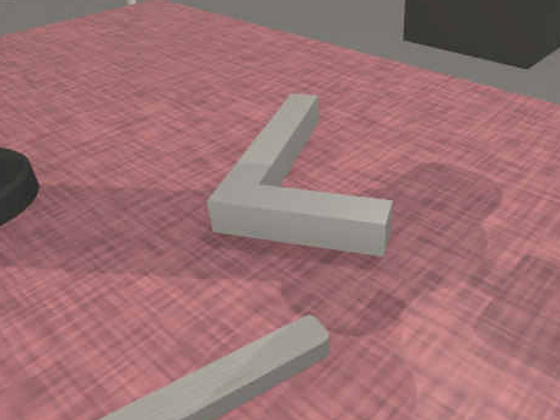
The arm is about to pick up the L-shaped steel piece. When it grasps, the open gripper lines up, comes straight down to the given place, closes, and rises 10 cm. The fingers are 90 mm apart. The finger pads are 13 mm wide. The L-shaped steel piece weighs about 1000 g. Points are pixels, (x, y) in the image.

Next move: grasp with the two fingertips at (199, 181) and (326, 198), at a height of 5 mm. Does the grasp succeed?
Yes
